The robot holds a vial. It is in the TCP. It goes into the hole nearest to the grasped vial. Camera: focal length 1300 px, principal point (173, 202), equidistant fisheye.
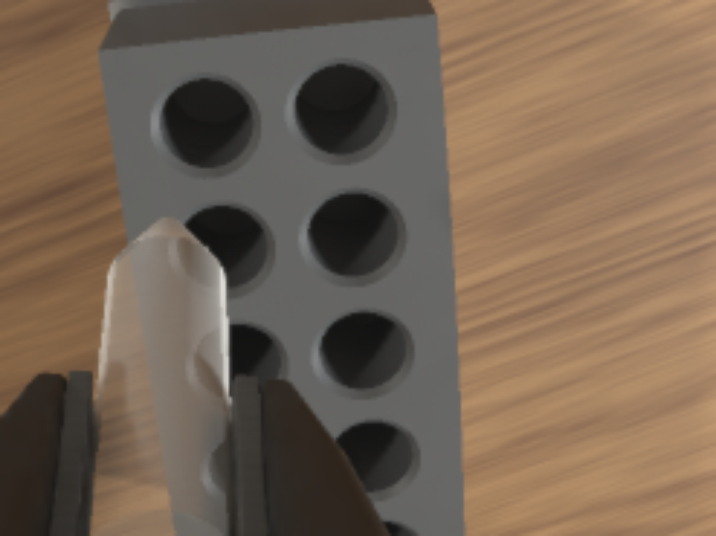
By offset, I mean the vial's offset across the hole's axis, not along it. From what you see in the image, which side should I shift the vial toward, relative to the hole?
The right

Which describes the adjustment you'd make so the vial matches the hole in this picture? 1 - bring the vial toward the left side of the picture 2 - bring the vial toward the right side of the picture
2

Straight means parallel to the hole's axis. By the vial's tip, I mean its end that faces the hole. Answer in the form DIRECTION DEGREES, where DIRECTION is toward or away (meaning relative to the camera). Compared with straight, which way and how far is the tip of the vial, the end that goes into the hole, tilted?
toward 9

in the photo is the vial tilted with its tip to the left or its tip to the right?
left

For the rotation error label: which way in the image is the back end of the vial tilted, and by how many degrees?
Right, 5°

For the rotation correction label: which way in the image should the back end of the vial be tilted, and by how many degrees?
Left, 5°
